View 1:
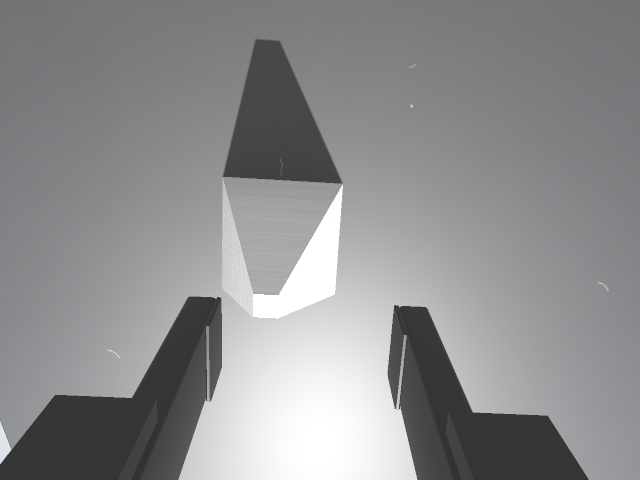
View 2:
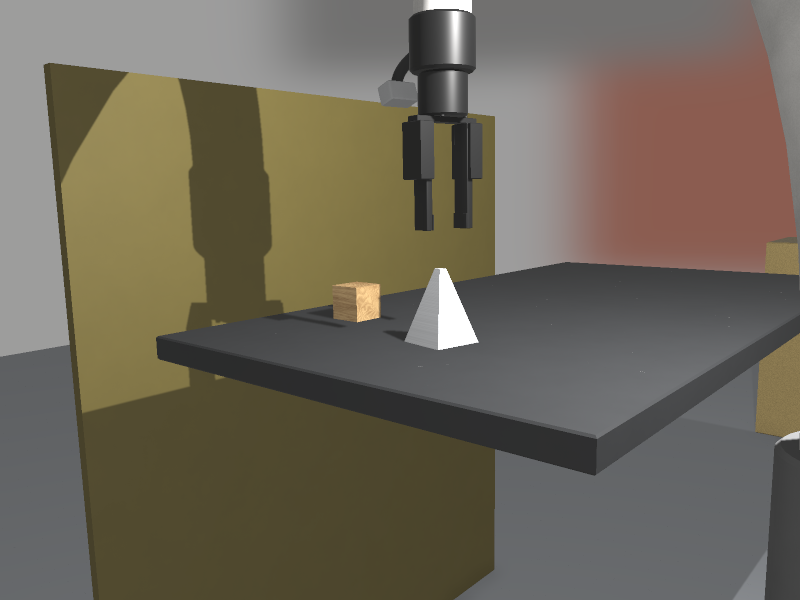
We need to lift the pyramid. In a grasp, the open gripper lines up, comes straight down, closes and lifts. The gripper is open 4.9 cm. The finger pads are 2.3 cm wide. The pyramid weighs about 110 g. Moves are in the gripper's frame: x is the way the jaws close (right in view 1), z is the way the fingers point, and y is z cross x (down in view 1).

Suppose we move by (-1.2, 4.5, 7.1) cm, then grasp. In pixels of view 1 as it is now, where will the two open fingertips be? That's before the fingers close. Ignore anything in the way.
(221, 348) and (333, 353)

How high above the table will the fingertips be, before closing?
5.7 cm

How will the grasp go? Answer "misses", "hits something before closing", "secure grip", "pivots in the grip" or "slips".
misses

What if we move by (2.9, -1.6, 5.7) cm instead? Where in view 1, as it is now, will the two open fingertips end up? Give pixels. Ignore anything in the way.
(324, 229) and (452, 235)

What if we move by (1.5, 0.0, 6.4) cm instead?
(286, 259) and (408, 265)

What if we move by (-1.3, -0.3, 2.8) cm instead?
(198, 285) and (343, 291)
